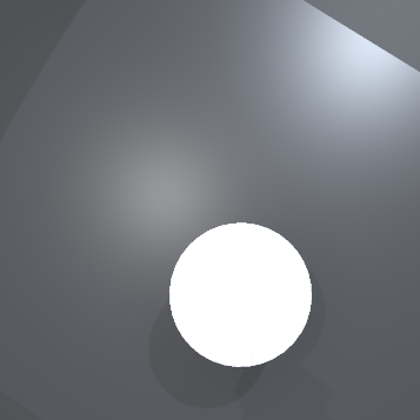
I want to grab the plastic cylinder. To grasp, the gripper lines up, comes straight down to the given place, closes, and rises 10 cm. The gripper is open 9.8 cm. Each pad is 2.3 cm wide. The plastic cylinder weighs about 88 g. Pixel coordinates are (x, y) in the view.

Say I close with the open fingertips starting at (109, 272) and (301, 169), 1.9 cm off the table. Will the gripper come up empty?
Yes
